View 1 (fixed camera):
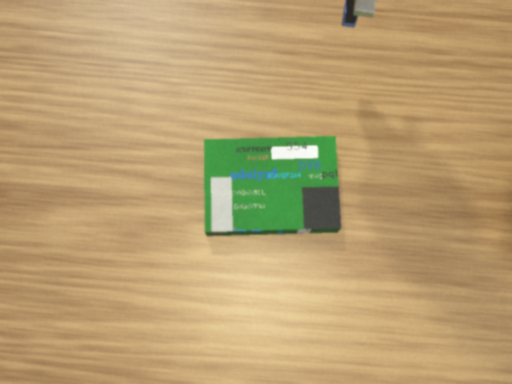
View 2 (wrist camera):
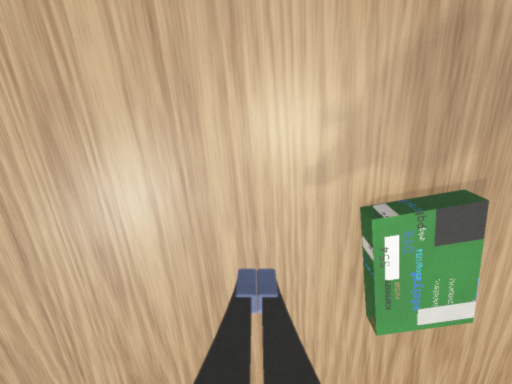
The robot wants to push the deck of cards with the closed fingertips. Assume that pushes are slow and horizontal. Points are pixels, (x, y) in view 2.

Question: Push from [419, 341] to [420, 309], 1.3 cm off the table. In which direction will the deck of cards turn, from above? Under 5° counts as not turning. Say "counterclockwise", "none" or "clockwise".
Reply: none
